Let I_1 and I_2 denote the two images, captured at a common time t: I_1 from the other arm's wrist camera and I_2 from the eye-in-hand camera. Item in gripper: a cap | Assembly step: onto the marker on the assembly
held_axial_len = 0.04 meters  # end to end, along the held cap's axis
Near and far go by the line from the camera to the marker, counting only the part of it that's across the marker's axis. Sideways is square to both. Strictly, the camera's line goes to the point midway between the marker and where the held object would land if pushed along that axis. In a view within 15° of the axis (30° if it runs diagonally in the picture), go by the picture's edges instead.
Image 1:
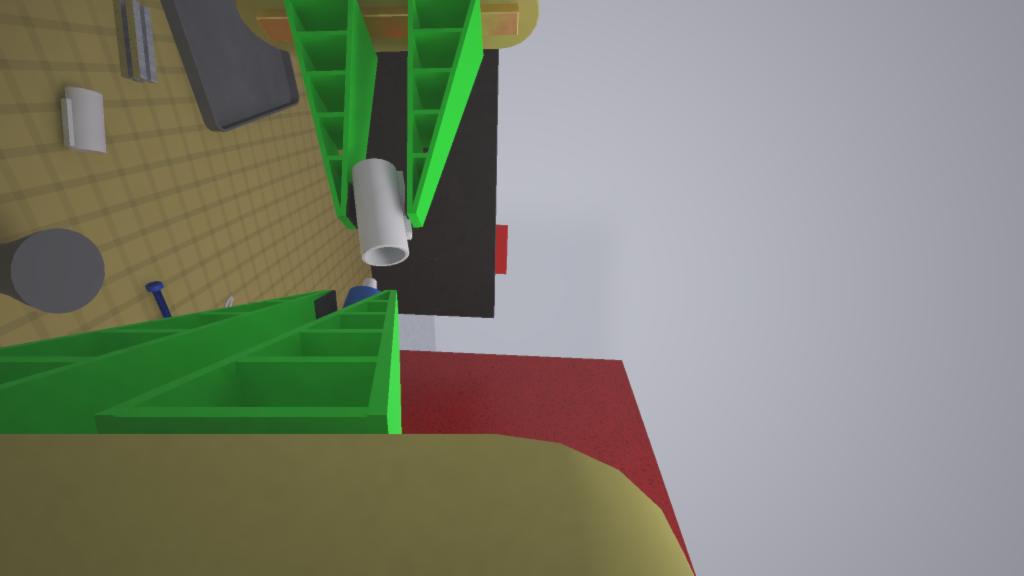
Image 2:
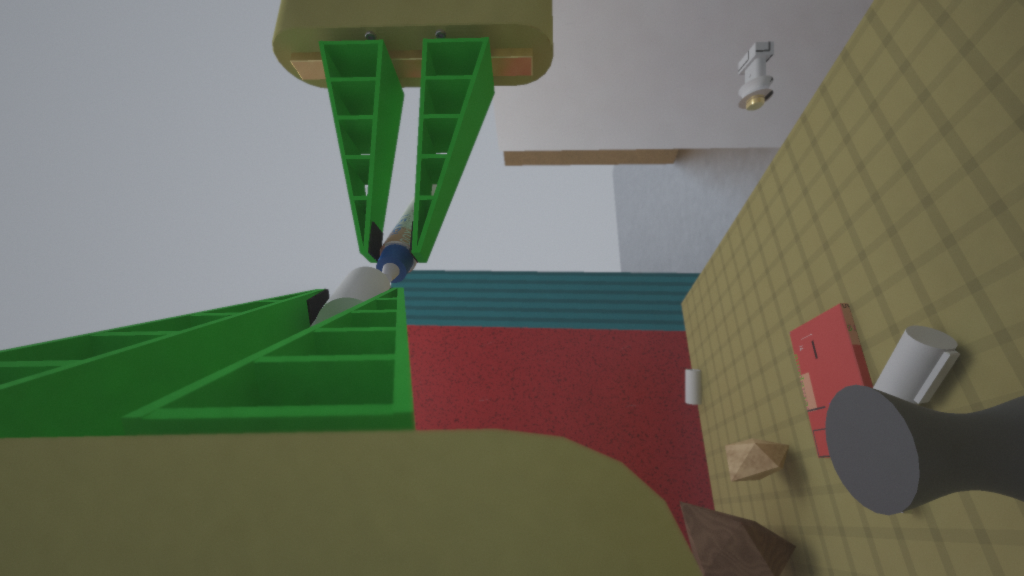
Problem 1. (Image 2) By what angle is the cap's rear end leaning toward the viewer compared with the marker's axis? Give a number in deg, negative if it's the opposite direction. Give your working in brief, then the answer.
Leading end at (367, 288)
10 mm back along its center line: (363, 296)
If it were straight, that would be at (358, 303)
The difference has a component of 7.2 px toward the viewer
At about 2.08 px/mm, that's 7.2 / 2.08 = 3.5 mm
Its rear end leans asin(3.5 / 10) = 20° that way, so its leading end points away from the viewer
=> 20

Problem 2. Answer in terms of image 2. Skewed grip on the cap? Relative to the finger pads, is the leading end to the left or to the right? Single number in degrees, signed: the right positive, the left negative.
-10

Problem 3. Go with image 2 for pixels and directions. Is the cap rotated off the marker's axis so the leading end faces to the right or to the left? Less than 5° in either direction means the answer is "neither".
neither

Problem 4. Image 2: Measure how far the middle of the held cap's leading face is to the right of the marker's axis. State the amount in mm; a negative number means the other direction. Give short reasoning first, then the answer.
Leading end at (367, 288), marker at (386, 278)
Gap along the axis ≈ 10.8 mm
Pushed straight on, it lands at (375, 274)
Its miss has a component of 11.6 px to the left
Scale that way ≈ 2.5 px/mm
Offset = 11.6 / 2.5 = 4.6 mm
=> -4.6

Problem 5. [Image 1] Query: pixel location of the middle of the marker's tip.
(370, 281)

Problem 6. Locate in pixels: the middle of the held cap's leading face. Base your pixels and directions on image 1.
(385, 256)

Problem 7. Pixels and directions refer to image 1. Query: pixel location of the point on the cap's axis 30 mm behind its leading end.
(377, 191)

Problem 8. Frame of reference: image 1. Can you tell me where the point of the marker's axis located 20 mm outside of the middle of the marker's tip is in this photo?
(380, 242)

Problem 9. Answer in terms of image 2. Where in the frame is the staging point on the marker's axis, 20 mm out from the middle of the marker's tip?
(371, 306)

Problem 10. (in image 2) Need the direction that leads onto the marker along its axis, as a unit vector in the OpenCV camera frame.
[0.03, -0.54, 0.84]

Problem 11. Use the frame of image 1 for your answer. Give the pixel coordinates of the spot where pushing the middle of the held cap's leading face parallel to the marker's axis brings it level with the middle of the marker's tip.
(380, 278)

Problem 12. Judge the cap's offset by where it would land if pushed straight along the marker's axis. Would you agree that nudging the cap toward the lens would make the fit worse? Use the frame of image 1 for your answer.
Yes

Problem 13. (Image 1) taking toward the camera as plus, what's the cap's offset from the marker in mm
+3.4 mm
